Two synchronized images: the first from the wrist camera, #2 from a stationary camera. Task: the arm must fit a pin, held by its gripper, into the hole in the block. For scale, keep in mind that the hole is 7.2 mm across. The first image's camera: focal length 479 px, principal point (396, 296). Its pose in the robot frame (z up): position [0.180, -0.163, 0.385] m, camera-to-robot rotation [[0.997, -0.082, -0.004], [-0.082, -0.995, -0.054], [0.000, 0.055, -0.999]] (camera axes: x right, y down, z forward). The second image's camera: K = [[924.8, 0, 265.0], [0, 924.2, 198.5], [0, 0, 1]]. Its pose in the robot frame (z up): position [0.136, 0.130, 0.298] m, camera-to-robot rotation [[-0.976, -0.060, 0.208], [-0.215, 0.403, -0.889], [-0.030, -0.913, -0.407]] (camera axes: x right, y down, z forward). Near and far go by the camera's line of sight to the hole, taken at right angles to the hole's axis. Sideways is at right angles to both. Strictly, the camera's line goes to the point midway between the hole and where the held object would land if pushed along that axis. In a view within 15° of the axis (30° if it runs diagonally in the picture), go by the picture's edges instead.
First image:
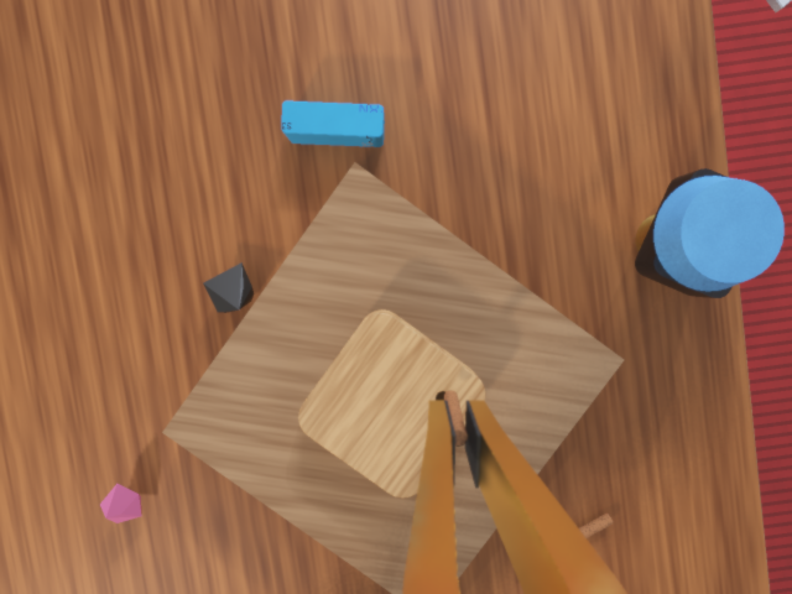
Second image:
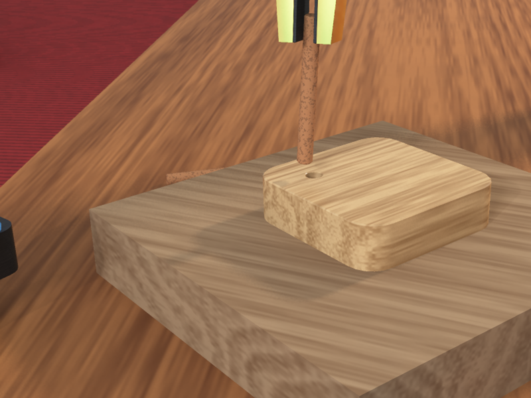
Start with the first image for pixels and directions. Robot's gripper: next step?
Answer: Tilt the pin's rear end 3° right and 3° to the far side, pivoting on its tip. Move the pin 4 mm left and 1 mm to the far side. Then slide it straight in.
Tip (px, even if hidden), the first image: (450, 396)
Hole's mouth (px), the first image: (442, 398)
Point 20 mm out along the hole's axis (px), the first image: (447, 409)
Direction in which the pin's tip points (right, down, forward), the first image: [0.07, -0.03, 1.00]
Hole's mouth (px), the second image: (313, 174)
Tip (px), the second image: (304, 161)
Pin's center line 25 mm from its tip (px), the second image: (307, 106)
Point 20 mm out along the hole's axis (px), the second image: (313, 130)
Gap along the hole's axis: 7 mm
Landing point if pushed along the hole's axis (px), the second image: (304, 176)
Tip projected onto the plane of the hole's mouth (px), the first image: (449, 393)
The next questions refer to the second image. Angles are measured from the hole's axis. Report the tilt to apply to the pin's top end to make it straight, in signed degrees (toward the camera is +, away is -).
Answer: -3°
